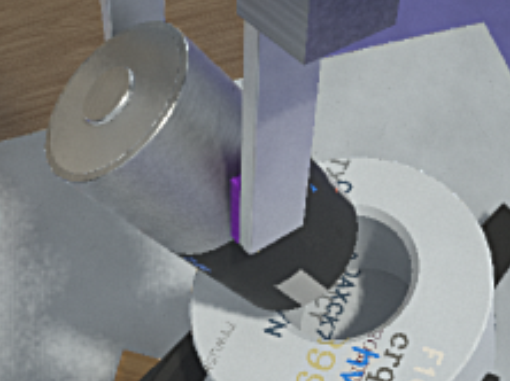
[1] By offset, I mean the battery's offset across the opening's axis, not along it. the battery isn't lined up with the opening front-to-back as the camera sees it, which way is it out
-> back, away from the camera
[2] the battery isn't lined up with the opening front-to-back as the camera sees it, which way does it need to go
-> forward, toward the camera
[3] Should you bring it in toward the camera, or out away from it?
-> In toward the camera
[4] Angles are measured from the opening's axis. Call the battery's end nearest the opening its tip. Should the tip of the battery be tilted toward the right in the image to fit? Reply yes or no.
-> no
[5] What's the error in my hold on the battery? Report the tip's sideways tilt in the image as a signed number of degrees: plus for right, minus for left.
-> 16°
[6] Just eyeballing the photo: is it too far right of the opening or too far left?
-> It's too far left.
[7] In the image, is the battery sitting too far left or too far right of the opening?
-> Left
